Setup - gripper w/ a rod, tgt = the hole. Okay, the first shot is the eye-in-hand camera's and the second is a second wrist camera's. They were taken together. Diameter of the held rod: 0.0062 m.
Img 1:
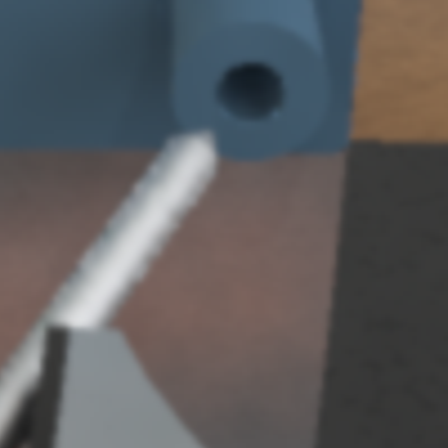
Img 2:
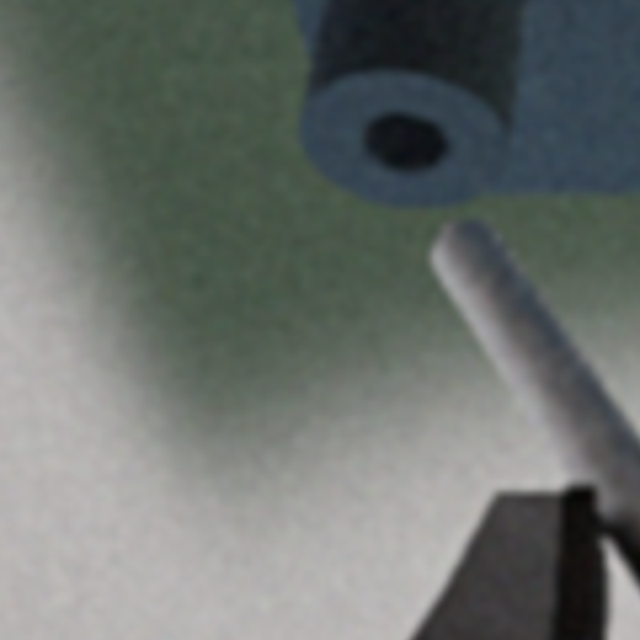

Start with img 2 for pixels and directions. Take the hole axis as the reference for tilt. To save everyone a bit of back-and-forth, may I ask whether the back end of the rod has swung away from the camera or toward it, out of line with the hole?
Toward
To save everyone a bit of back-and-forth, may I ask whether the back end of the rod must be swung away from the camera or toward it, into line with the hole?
Away
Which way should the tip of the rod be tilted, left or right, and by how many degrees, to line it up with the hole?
Right, 23 degrees
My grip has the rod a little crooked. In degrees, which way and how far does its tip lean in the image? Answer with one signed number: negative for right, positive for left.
23°
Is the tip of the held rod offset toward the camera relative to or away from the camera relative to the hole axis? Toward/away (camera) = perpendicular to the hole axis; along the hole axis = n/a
Toward
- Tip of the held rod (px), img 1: (207, 135)
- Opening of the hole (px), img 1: (250, 93)
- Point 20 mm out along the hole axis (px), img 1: (259, 180)
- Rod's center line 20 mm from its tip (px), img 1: (120, 256)
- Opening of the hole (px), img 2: (404, 143)
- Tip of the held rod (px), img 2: (451, 228)
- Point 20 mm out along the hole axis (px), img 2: (376, 323)
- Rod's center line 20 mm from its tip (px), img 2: (537, 357)
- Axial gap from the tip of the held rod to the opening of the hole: 10.0 mm
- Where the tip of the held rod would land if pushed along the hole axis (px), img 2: (463, 142)
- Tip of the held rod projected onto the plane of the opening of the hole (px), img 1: (206, 94)
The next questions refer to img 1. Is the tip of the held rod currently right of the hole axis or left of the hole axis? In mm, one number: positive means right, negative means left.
-5.4
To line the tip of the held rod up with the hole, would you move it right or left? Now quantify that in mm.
5.4 mm right
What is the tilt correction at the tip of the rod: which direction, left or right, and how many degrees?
Left, 29°
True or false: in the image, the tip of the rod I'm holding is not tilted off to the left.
True
